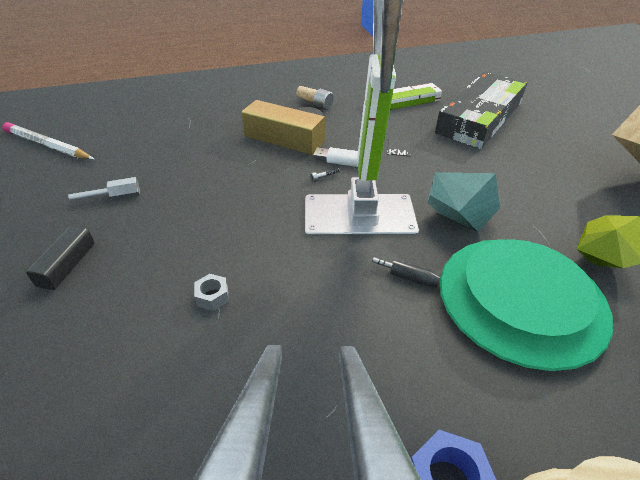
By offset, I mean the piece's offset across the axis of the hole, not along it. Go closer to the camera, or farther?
Farther.
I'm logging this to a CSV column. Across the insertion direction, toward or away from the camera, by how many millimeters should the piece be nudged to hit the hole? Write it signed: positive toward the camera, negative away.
-11.2
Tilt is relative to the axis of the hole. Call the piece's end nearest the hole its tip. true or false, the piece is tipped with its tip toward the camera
false
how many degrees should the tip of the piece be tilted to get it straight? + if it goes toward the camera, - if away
+9.2°
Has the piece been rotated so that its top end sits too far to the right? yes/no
yes
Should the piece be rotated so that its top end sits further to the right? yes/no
no
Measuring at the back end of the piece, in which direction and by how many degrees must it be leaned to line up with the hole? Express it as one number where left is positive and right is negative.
+2.2°
